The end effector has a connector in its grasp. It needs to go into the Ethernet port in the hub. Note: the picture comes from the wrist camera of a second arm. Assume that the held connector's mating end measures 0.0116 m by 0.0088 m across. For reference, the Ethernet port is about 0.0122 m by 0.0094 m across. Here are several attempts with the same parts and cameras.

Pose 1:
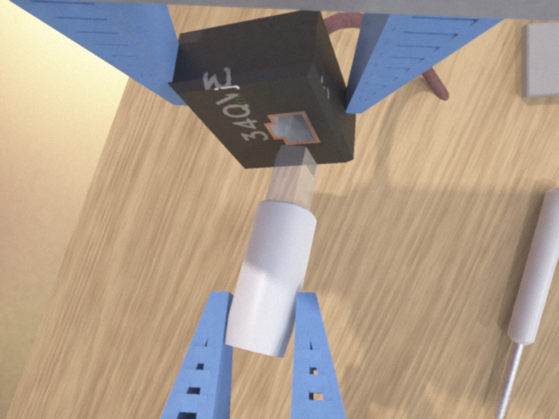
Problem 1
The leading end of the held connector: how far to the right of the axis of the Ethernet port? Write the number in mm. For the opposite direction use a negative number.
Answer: +2

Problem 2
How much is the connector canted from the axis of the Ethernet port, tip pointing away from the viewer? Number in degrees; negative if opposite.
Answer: -3.8
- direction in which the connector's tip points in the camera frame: [0.23, -0.93, 0.29]
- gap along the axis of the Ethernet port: 4 mm

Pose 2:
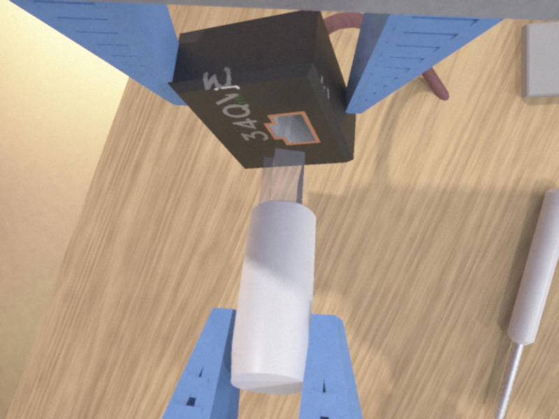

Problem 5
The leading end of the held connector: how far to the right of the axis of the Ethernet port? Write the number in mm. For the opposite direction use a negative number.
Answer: -1

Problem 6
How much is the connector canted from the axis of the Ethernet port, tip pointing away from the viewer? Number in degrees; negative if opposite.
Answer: +13.8
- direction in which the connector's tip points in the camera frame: [0.08, -0.82, 0.57]
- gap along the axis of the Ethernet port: 11 mm

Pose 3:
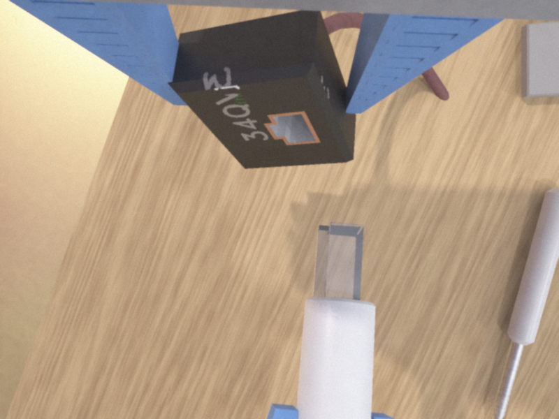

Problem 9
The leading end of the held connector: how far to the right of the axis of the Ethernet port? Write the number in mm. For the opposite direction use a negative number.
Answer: +13

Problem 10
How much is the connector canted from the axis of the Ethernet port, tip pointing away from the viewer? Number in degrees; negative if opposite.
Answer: -4.9
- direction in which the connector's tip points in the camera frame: [0.10, -0.96, 0.27]
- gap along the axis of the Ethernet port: 26 mm

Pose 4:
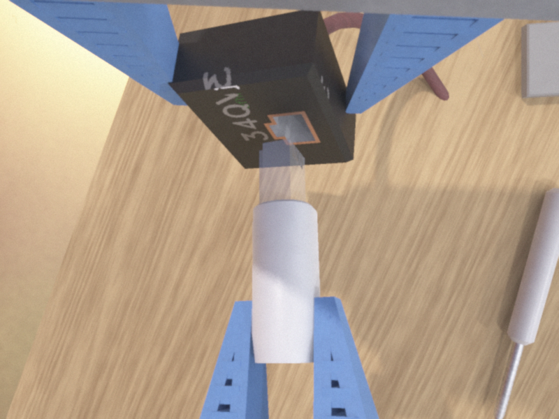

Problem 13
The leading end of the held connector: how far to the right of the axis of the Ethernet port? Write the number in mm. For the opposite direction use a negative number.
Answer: -2

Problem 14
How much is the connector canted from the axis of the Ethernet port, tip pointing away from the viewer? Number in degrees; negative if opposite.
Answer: -3.1
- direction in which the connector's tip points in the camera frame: [-0.01, -0.95, 0.30]
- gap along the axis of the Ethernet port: 6 mm

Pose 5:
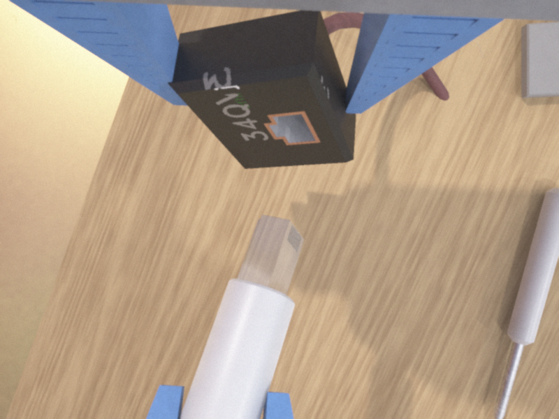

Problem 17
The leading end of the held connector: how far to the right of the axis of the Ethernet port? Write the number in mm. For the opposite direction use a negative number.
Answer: 0

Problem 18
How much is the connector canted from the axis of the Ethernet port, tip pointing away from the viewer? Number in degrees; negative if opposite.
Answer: -1.9
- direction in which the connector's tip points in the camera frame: [0.31, -0.90, 0.31]
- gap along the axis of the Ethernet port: 25 mm

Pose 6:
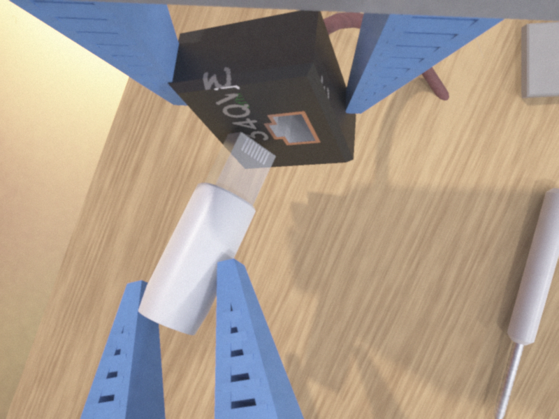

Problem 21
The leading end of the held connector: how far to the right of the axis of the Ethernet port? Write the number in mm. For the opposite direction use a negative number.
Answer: -10

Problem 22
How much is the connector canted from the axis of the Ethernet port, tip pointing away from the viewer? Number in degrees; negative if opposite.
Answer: -9.0
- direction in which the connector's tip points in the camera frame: [0.40, -0.89, 0.21]
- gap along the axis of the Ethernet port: 2 mm

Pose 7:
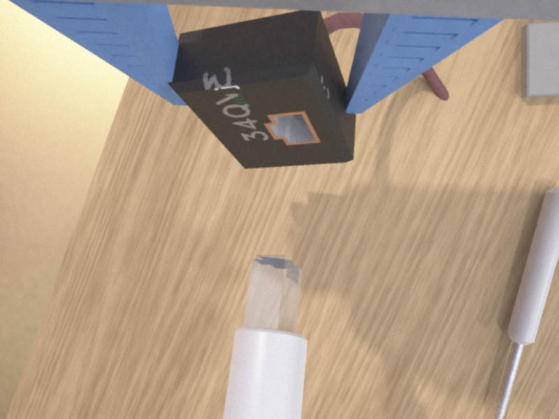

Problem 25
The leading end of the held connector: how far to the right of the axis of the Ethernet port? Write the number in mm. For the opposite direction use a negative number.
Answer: 0

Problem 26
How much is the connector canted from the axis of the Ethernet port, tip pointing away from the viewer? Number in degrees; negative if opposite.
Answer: 0.0
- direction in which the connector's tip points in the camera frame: [0.11, -0.93, 0.35]
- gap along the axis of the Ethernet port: 33 mm

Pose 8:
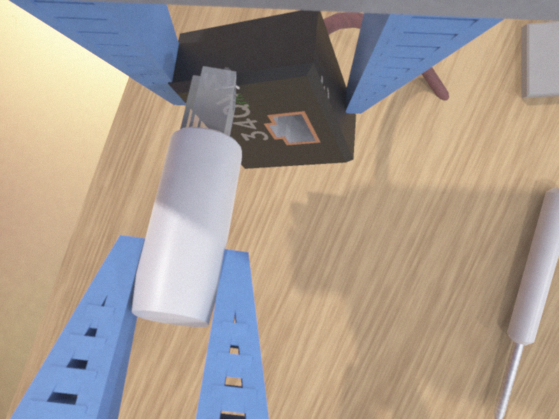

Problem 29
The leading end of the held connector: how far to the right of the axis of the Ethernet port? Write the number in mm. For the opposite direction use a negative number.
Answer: -18

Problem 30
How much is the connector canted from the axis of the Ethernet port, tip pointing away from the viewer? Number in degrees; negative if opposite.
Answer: +1.8
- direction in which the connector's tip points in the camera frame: [0.12, -0.92, 0.38]
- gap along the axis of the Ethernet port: 1 mm
